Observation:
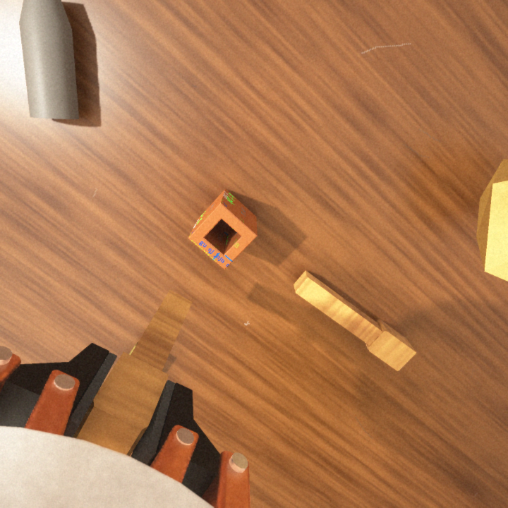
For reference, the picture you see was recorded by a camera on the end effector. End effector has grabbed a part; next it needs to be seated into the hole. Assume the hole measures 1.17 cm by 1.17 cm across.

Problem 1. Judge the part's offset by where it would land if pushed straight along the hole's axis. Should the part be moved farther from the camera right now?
No
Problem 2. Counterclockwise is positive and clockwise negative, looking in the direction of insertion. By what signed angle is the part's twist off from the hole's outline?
+13°
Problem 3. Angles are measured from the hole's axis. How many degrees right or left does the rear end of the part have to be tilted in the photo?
3° right.
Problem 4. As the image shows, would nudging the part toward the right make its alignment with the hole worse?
No
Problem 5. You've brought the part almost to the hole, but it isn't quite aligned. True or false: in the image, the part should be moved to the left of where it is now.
False
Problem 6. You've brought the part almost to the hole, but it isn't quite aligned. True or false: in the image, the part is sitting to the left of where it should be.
True
